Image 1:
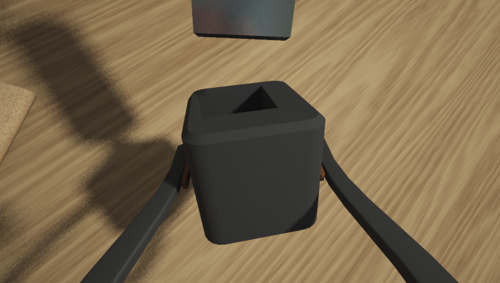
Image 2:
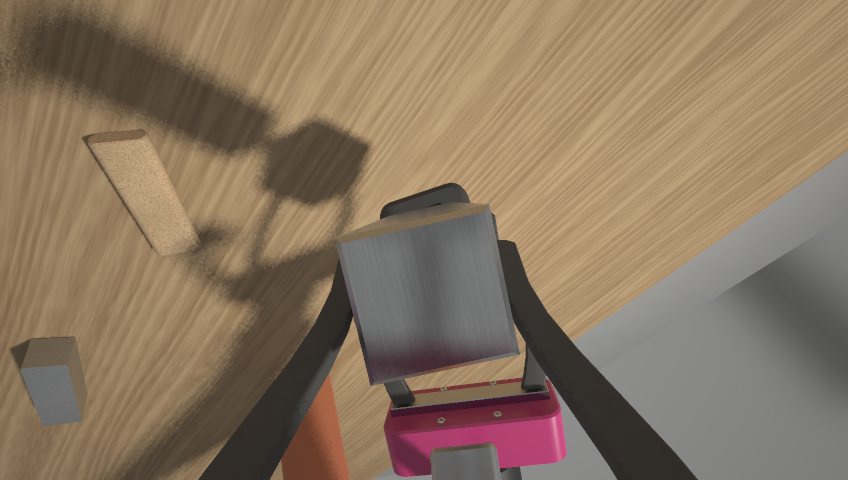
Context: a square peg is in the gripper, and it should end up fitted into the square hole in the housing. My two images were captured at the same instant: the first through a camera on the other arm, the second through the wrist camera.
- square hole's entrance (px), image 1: [233, 99]
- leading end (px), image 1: [240, 33]
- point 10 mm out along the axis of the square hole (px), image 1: [230, 75]
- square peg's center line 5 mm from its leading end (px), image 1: [241, 17]
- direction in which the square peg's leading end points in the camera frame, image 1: [-0.05, 0.86, 0.52]
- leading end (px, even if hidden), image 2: [426, 239]
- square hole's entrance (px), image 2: [422, 237]
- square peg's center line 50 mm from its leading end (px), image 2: [427, 253]
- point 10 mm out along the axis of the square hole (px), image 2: [419, 239]
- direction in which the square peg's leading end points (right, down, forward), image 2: [0.00, -0.10, 1.00]
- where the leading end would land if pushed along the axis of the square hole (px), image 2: [432, 236]
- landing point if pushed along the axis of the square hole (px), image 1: [246, 98]

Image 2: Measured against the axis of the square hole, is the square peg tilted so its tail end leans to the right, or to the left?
right

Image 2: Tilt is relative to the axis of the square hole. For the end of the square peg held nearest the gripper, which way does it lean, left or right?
right

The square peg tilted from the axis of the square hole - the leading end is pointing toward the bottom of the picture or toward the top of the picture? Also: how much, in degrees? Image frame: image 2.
up, 1°

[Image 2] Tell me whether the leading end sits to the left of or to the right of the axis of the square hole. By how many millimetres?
right, 5.4 mm

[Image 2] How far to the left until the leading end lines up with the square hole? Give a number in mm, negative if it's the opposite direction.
5.4

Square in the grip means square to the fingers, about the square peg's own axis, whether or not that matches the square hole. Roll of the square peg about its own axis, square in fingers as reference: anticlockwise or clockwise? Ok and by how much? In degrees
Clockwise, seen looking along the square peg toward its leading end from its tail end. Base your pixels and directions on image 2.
anticlockwise, 10°

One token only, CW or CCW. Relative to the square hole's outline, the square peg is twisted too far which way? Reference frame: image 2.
CW

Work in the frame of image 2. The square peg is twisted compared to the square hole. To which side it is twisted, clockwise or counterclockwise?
Clockwise
